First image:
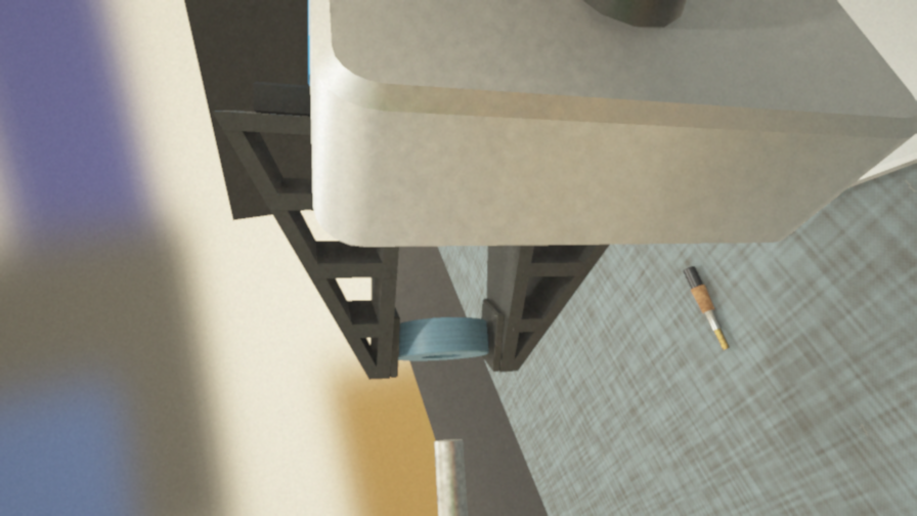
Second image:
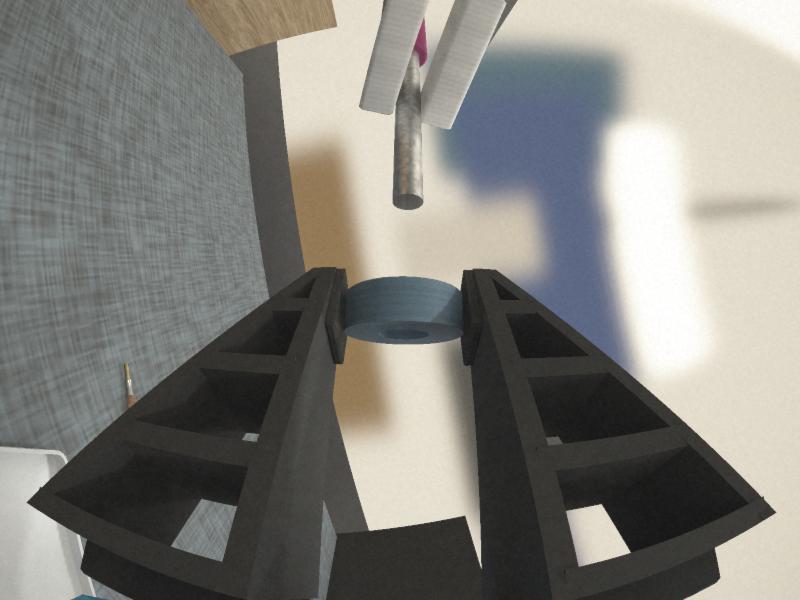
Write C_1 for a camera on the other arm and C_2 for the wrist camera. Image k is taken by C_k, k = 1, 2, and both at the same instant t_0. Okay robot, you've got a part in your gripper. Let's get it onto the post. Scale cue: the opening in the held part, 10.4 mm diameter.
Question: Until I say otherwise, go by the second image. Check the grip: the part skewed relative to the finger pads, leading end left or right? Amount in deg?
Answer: right, 0.3°
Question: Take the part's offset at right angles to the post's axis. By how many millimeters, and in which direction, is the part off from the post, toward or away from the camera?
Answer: 4 mm away from the camera
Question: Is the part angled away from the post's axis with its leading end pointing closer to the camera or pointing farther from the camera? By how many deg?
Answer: 0.0°
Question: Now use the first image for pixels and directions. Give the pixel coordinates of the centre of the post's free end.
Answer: [448, 440]
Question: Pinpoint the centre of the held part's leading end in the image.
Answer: [441, 356]
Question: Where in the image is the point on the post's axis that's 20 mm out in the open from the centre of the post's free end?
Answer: [443, 356]
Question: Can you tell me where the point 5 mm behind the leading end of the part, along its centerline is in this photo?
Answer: [440, 337]
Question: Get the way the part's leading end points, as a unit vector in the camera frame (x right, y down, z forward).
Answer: [0.06, 0.97, -0.25]
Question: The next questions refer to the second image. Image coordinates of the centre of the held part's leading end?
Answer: [404, 296]
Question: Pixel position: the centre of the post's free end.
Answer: [407, 202]
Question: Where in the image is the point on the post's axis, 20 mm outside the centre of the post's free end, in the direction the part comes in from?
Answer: [407, 288]
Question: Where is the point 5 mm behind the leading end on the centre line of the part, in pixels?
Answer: [404, 319]
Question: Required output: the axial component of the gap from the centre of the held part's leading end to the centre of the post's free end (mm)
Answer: 20 mm
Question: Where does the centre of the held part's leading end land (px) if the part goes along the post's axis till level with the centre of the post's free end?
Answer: [405, 212]
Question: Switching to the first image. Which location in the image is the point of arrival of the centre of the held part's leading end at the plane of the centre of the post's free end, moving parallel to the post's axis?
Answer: [446, 439]
